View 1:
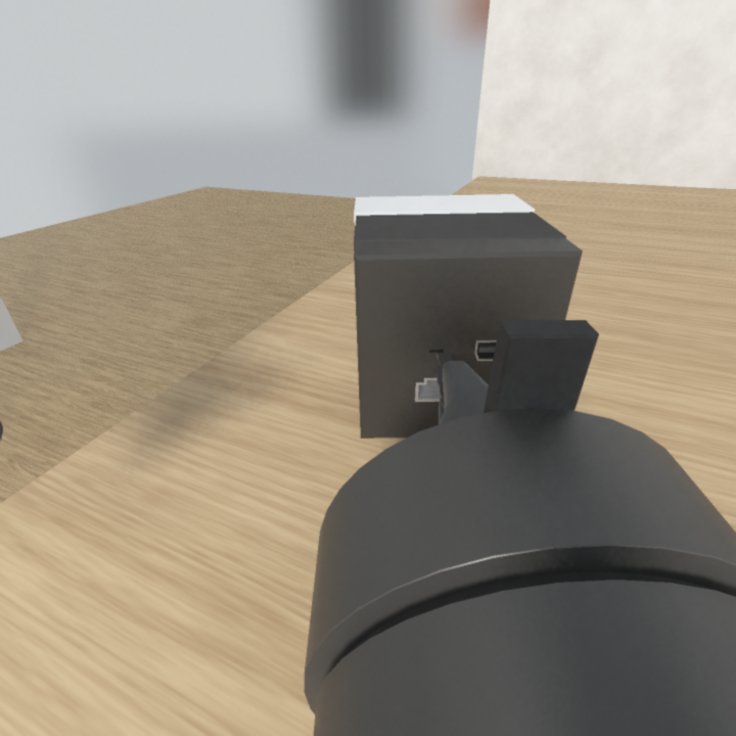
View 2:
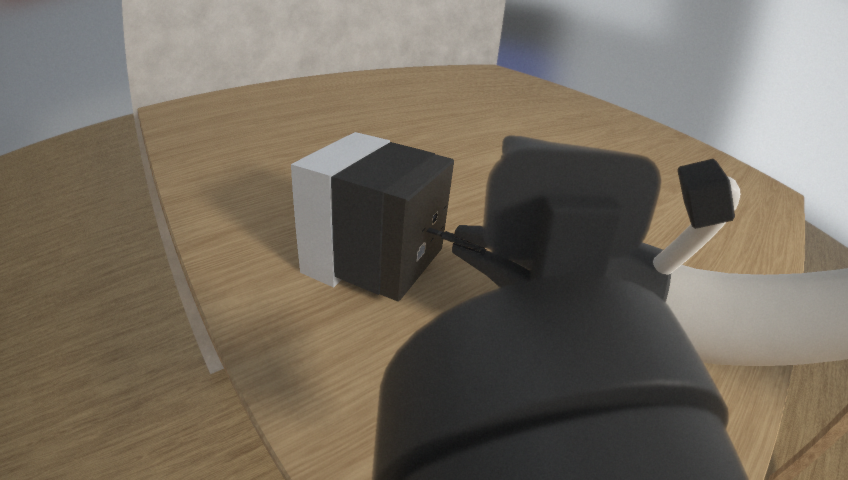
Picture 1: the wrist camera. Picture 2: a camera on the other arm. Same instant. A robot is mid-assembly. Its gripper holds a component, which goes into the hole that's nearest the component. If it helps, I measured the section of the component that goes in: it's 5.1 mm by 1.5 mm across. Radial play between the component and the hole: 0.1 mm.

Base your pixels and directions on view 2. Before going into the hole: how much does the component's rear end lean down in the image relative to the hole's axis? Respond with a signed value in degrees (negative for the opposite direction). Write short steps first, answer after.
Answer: Tip at [428, 229]
10 mm back along its center line: [440, 233]
If it were straight, that would be at [440, 233]
The difference has a component of 0.0 px down in the image
At about 1.41 px/mm, that's 0.0 / 1.41 = 0.0 mm
Its rear end leans asin(0.0 / 10) = 0° that way
So: 0
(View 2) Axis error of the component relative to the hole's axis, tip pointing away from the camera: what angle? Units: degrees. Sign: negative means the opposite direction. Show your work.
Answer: If it were straight, the component would be seen about 72° from end-on
It's seen about 72° from end-on
Its rear end leans 72 - 72 = 0°
So: 0
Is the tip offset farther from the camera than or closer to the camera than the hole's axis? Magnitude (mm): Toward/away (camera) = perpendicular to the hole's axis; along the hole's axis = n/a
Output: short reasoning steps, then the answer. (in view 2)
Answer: View 2: tip at [428, 229], hole at [423, 230]
View 1: tip at [443, 354], hole at [436, 351]
Let g be the gap along the axis, d the offset away from view 2's camera, and s the offset downward in view 2
s ≈ -1.4 mm
In view 2 it looks 2.9 mm out along the axis: 0.95 g + 0.32 d = 2.9
In view 1 it looks 2.4 mm across the axis (right is positive): 0.64 d - 0.77 s = 2.4
Solving: g = 2.4 mm, d = 2.1 mm
So: farther, 2.1 mm
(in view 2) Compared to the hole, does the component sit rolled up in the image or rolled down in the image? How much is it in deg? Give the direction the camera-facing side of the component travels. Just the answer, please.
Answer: up, 6°
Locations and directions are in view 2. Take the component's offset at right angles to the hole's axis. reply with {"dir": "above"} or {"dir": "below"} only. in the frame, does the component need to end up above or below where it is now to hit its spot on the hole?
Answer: {"dir": "below"}
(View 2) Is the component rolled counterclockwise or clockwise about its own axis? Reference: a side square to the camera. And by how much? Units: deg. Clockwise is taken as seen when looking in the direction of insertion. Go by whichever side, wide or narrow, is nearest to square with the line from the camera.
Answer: Can't tell exactly from this view: somewhere between 13° clockwise and 52° counterclockwise. A closer look or another angle would help.
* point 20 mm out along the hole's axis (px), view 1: [443, 380]
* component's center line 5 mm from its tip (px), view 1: [445, 361]
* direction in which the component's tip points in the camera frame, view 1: [0.00, -0.54, 0.84]
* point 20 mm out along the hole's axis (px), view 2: [449, 238]
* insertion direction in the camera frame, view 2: [-0.90, -0.31, 0.31]
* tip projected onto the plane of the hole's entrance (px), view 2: [425, 228]
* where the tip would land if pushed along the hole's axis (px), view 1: [442, 351]
